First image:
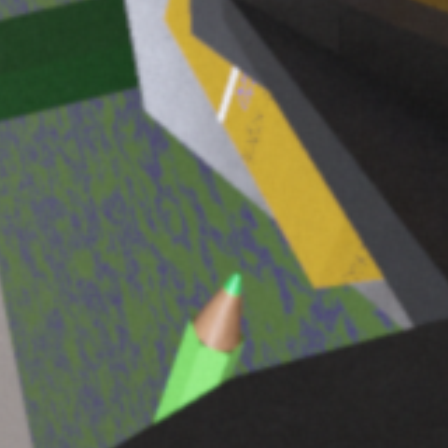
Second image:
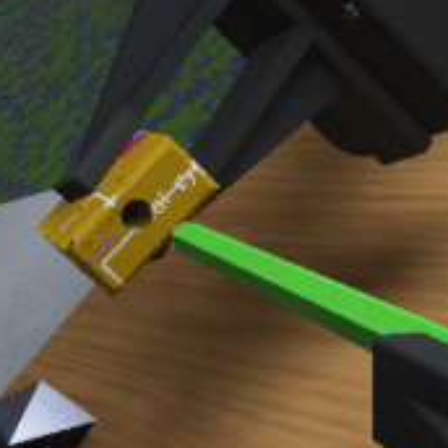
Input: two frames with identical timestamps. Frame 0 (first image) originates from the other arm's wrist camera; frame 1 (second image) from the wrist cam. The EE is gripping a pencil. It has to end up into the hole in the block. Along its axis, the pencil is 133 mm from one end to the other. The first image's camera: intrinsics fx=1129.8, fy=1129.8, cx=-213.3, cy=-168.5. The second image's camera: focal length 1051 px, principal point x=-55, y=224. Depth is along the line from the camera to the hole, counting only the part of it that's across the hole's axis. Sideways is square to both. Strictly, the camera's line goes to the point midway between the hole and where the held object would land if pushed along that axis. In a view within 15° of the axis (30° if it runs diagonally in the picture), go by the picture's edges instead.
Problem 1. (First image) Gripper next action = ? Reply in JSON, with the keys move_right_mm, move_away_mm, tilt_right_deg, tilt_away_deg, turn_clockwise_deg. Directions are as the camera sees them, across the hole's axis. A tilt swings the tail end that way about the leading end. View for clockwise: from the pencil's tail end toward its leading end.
{"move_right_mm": 0.0, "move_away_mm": 0.2, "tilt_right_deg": 0, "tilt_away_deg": 0, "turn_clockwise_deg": 0}
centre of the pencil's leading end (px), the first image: x=238, y=273
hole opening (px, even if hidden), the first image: x=288, y=138
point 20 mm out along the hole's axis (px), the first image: x=249, y=244
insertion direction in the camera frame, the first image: [-0.01, -0.82, -0.58]
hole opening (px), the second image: x=137, y=215
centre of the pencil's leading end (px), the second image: x=169, y=229
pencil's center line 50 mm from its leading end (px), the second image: x=257, y=270
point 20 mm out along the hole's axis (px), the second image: x=161, y=226
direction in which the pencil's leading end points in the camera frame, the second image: [-0.09, -0.13, 0.99]
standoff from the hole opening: 26 mm
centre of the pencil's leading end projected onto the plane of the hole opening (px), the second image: x=137, y=214
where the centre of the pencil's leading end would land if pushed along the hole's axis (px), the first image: x=288, y=139
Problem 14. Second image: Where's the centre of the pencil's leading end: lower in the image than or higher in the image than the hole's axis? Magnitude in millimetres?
0 mm
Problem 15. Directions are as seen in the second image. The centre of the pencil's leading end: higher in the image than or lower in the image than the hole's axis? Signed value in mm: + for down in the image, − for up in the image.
0
